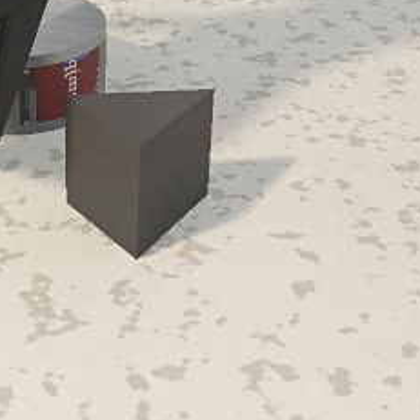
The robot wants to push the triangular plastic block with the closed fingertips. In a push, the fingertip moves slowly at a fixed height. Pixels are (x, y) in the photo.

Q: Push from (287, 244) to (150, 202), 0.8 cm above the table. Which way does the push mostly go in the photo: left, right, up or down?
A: left

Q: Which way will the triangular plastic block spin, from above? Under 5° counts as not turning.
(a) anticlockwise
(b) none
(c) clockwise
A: b
